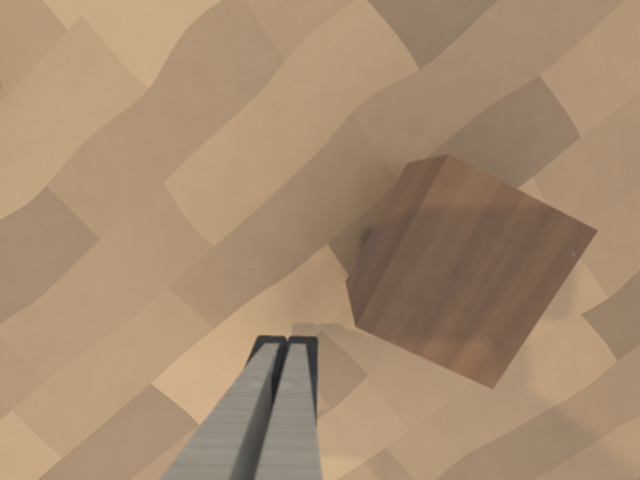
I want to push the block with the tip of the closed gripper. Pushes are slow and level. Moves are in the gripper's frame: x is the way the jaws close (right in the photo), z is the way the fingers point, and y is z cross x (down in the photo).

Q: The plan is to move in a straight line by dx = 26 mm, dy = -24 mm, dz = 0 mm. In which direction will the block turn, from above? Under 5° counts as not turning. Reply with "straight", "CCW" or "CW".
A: CW

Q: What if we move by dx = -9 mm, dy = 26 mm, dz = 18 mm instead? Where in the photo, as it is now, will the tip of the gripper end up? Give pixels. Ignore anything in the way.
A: (268, 397)
